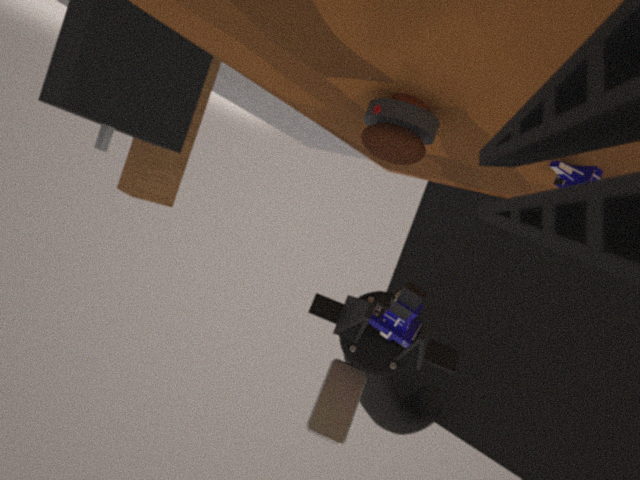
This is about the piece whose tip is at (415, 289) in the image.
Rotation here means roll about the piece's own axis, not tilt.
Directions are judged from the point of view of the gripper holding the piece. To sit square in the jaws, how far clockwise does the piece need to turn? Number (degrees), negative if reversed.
+12
